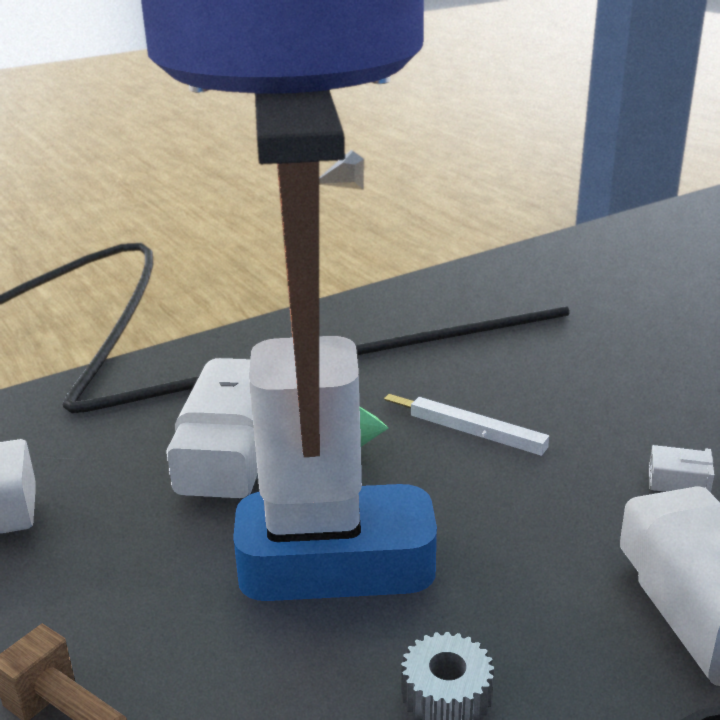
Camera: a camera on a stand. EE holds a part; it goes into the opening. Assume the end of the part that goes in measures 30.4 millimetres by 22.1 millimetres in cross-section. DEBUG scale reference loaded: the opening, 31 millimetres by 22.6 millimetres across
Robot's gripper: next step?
It's lined up and straight, so push it straight in.
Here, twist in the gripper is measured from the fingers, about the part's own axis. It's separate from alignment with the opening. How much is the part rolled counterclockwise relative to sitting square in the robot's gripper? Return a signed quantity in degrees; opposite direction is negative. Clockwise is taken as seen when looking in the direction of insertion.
-3
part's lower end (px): (312, 512)
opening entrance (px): (313, 518)
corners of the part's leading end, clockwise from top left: (270, 495), (354, 491), (357, 530), (268, 535)
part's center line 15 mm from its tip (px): (310, 475)
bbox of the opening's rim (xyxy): [266, 495, 361, 542]
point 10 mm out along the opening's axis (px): (312, 494)
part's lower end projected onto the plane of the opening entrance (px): (313, 518)
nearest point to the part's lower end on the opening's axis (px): (313, 512)
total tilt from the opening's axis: 0°
